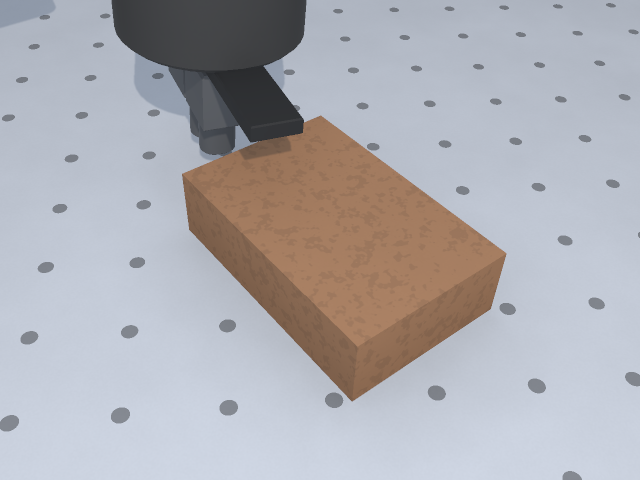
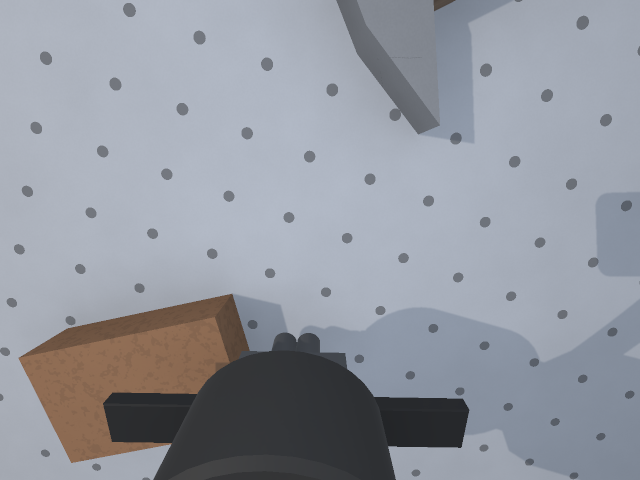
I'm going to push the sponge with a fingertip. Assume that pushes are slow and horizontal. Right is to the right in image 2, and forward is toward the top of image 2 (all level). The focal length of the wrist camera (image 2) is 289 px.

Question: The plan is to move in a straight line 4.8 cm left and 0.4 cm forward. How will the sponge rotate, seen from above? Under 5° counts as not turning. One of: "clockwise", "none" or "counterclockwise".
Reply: counterclockwise
